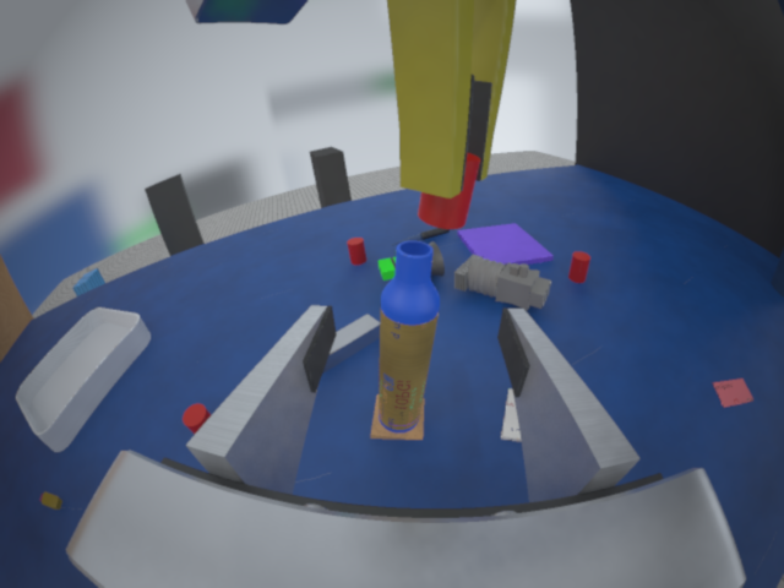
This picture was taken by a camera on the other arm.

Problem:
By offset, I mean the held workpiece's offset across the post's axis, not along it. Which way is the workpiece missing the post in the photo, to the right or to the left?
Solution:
It's missing it to the right.

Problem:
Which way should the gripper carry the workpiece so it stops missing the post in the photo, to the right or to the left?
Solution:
It should carry it to the left.

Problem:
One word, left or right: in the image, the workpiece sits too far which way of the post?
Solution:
right

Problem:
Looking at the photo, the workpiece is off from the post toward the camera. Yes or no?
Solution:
No

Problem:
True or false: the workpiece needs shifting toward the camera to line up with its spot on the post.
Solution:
True

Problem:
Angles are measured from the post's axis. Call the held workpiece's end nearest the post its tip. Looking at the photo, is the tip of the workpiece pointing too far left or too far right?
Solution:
It's pointing too far left.
